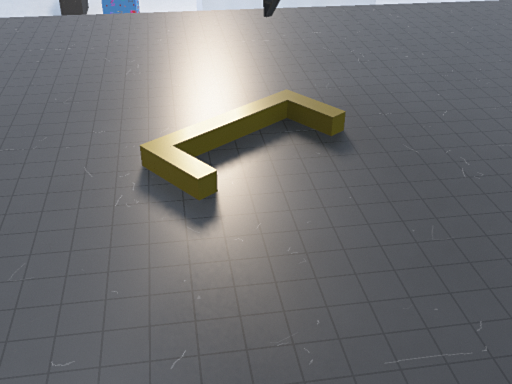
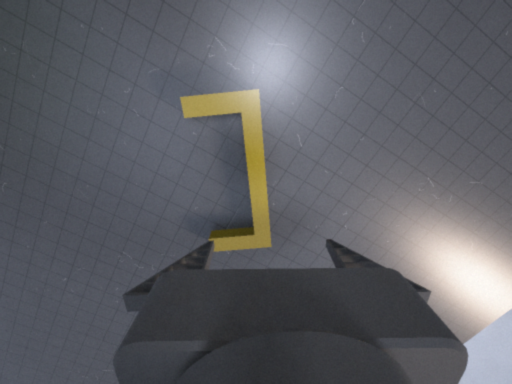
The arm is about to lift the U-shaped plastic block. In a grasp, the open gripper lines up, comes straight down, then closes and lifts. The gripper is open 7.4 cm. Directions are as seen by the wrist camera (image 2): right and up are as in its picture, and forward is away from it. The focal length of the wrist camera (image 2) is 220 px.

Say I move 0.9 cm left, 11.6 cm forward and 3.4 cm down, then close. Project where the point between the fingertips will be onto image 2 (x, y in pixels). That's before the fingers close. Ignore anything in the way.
(256, 249)

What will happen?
The fingers miss it, and close on air.

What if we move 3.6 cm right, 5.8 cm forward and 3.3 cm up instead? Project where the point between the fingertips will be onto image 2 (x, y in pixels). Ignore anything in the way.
(305, 192)

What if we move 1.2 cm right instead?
(287, 243)

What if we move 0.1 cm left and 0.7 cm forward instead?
(268, 240)

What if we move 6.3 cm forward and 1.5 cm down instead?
(265, 243)

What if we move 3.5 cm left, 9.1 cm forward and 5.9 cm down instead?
(231, 278)

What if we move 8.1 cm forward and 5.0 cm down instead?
(265, 273)

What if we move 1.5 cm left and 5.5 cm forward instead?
(249, 229)
